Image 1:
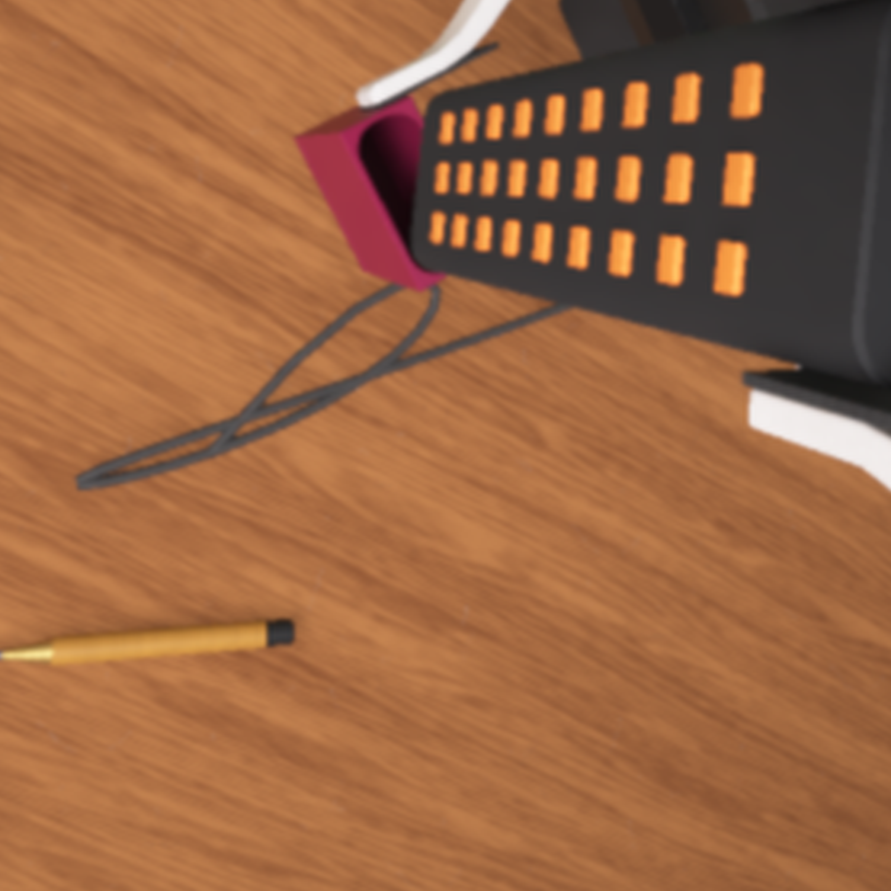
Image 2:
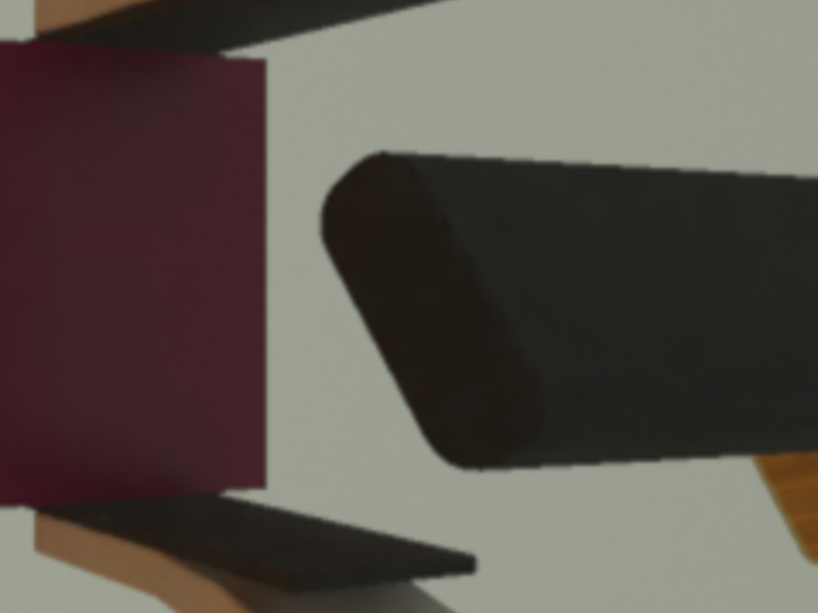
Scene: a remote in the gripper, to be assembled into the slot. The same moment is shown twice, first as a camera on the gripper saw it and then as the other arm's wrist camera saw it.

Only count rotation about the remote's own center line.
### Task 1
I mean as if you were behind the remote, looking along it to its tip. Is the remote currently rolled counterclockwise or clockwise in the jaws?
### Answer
Clockwise

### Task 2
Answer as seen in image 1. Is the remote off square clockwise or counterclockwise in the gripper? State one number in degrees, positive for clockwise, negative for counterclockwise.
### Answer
5
